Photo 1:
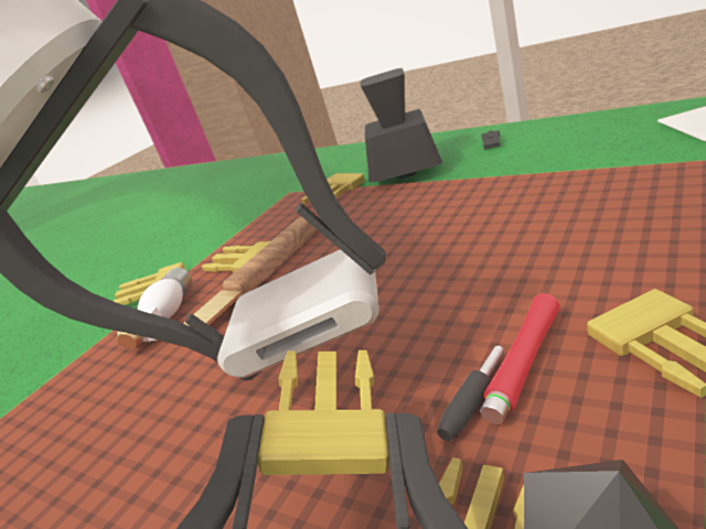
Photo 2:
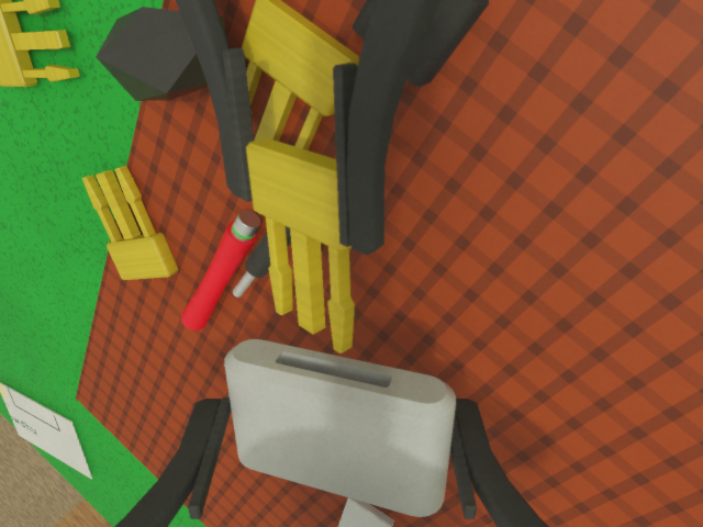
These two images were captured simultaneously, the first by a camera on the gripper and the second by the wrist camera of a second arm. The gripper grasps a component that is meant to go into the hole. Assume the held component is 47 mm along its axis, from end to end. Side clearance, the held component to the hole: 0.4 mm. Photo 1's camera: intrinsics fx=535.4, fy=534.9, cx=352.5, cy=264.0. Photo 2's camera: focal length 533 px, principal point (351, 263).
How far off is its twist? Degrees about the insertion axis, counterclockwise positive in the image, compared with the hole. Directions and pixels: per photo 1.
-27
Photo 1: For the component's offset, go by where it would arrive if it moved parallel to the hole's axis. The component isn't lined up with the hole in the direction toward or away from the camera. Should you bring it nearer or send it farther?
Nearer
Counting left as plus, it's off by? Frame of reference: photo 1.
-10.7 mm
